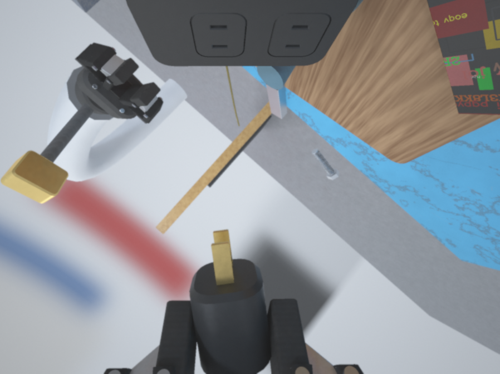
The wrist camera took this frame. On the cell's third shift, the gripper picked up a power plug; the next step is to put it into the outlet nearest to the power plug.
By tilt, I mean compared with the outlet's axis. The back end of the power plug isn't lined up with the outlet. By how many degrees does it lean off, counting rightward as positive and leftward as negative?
+7°
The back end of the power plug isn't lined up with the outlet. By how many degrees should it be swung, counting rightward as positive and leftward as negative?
-7°
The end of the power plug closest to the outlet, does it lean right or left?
It leans left.
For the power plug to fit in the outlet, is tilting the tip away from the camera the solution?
Yes
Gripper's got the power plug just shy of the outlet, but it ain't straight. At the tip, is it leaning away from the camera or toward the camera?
Toward
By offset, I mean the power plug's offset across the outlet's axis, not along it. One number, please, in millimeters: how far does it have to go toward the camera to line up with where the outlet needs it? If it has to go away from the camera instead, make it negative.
-4.1 mm
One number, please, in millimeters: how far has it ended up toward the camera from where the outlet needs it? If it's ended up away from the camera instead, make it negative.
+4.1 mm
